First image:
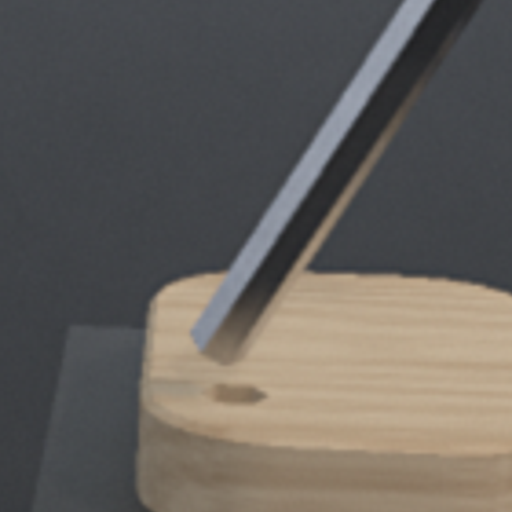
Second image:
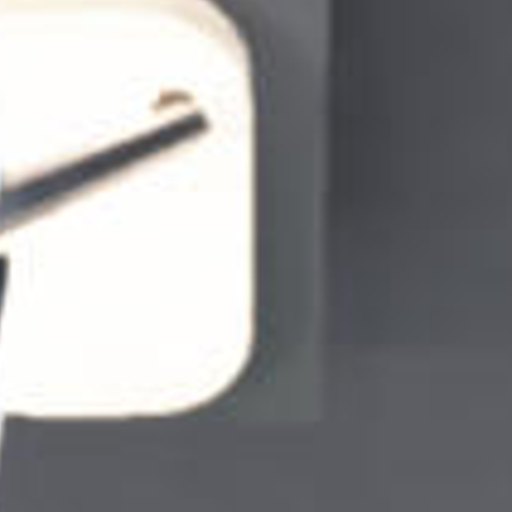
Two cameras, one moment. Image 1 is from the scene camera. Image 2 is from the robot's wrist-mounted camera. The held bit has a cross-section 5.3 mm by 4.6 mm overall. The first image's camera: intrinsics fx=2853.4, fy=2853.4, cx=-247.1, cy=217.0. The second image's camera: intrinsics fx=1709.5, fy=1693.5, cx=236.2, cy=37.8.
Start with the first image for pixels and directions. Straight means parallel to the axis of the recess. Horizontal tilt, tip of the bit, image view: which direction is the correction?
Right

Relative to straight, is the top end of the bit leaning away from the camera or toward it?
It leans 16 degrees toward the camera.

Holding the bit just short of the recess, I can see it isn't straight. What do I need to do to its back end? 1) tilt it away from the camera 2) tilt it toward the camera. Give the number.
1

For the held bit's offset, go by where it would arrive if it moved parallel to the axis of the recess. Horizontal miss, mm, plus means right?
-2 mm
